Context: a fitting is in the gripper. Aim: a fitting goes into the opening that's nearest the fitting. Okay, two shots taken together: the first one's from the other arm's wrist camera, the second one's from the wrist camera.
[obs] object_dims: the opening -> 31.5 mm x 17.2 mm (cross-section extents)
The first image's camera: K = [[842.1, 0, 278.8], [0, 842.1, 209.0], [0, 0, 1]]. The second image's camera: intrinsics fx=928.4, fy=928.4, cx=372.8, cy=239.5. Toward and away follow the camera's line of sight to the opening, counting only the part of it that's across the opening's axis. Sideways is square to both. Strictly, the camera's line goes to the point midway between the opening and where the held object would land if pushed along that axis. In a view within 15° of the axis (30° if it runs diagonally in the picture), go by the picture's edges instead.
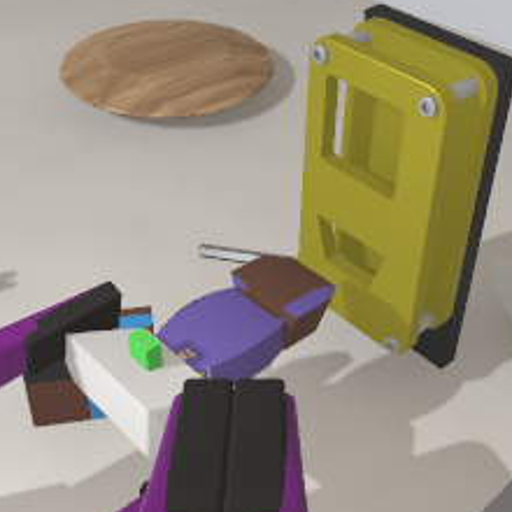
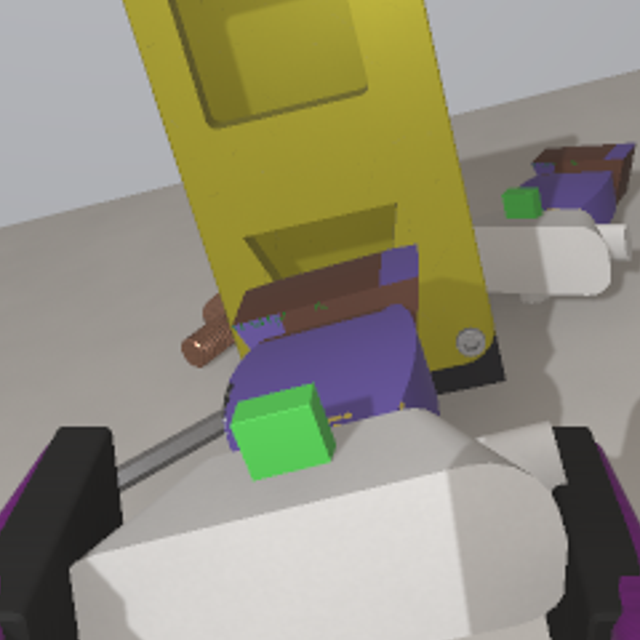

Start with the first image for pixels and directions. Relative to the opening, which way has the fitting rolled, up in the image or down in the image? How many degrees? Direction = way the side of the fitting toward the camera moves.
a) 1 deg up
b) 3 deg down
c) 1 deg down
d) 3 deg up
d
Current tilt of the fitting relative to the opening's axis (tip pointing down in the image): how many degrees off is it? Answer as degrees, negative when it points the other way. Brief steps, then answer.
Tip at [314, 285]
50 mm back along its center line: [189, 357]
If it were straight, that would be at [190, 360]
The difference has a component of 3.6 px up in the image
At about 3.49 px/mm, that's 3.6 / 3.49 = 1.0 mm
Its tail end leans asin(1.0 / 50) = 1° that way, so its tip points down in the image
Answer: 1
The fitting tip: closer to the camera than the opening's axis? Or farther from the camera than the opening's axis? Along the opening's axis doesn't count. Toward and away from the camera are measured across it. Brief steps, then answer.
The first image: tip at [314, 285], opening at [348, 254]
The second image: tip at [347, 289], opening at [330, 259]
Let g be the gap along the axis, d the offset away from the first image's camera, and s the offset downward in the first image
s ≈ 2.6 mm
In the first image it looks 14.5 mm out along the axis: 0.8 g + 0.6 d = 14.5
In the second image it looks 4.9 mm out along the axis: 0.39 g + 0.89 d + 0.25 s = 4.9
Solving: g = 21.7 mm, d = -4.7 mm
Answer: Closer
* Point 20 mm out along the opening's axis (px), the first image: [306, 280]
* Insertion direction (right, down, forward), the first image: [0.73, -0.38, 0.56]
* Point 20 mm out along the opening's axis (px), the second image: [324, 302]
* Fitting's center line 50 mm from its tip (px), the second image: [326, 448]
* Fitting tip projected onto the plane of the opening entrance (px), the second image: [351, 244]
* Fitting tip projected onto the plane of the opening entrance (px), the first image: [359, 257]
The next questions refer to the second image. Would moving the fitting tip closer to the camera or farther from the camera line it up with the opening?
Farther
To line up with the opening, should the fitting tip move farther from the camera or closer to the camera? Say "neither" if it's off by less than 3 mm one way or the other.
Farther
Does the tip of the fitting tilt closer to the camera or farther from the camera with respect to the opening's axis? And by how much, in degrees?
Farther, 1 deg
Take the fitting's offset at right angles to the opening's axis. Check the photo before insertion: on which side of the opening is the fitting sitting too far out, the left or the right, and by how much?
The right, 3.9 mm
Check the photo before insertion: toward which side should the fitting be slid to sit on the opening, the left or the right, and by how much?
The left, 3.9 mm
